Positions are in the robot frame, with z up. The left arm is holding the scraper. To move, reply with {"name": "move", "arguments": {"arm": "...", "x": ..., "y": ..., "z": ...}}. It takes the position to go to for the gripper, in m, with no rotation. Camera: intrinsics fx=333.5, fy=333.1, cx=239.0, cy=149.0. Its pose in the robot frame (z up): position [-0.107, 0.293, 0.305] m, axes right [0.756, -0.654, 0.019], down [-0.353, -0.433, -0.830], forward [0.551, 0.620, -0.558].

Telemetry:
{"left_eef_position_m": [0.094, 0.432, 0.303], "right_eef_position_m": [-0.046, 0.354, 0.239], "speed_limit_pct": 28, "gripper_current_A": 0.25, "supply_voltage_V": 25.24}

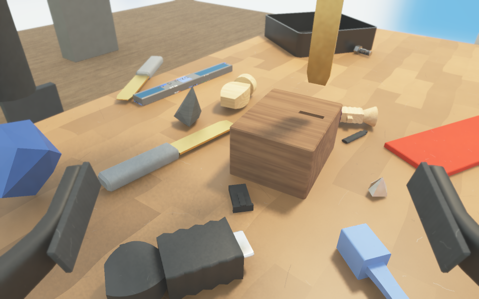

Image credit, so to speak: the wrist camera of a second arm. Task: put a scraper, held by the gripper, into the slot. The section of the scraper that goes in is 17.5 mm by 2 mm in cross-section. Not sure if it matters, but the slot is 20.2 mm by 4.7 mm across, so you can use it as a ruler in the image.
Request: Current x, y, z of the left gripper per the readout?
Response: [0.094, 0.432, 0.303]
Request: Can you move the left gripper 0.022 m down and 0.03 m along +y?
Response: {"name": "move", "arguments": {"arm": "left", "x": 0.094, "y": 0.462, "z": 0.281}}
